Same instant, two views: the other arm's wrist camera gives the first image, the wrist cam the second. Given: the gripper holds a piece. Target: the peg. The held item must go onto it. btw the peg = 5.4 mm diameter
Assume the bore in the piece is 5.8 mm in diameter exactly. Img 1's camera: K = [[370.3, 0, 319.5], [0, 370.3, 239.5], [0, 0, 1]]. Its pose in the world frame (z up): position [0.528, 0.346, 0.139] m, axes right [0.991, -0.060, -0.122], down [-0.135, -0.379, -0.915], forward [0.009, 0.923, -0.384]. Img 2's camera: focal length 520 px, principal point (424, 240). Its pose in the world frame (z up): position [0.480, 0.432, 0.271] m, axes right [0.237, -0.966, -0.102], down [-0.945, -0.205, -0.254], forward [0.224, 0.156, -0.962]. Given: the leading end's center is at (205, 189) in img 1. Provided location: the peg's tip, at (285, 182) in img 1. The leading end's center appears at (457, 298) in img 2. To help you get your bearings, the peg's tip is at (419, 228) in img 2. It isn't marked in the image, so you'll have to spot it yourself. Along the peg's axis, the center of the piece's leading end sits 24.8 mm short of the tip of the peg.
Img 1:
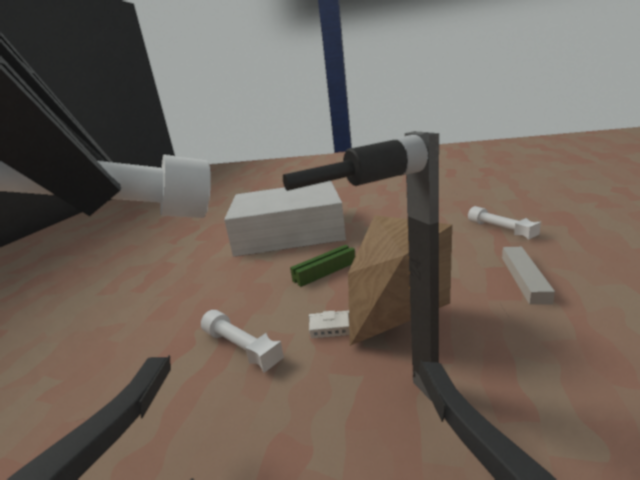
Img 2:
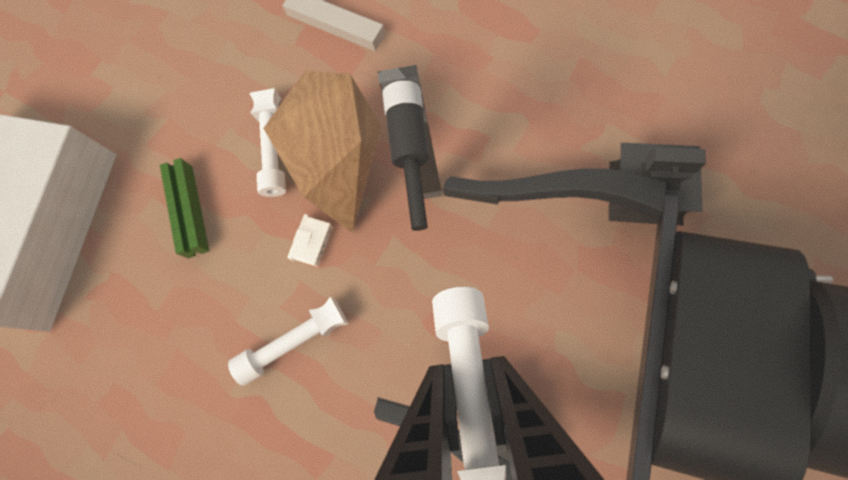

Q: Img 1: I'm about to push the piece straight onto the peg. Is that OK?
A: No. Tilt the piece's tail end 17.7° down in the image and 4.3° away from the camera, pivoting on its leading end. Shift the piece 2.9 mm down in the image and 9.8 mm away from the camera. Then push it straight on.
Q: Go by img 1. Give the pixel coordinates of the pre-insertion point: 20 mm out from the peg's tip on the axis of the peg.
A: (221, 197)
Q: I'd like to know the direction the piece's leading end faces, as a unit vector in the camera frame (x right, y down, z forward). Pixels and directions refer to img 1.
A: [0.89, 0.04, 0.45]
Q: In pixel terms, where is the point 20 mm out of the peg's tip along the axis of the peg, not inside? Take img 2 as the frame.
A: (427, 289)
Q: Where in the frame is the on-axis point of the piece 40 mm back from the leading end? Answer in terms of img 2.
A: (477, 439)
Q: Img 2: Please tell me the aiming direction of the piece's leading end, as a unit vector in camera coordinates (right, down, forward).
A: [-0.09, -0.83, 0.55]
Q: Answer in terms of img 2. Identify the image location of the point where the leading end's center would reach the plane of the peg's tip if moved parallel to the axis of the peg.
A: (446, 219)
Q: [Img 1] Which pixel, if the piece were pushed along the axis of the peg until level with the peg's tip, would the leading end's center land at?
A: (293, 170)
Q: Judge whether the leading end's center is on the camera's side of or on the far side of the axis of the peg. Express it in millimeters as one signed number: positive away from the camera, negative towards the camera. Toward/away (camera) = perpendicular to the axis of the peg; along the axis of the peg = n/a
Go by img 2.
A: -5.5
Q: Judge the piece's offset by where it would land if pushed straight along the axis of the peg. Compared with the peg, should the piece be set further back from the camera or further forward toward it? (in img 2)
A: Further back
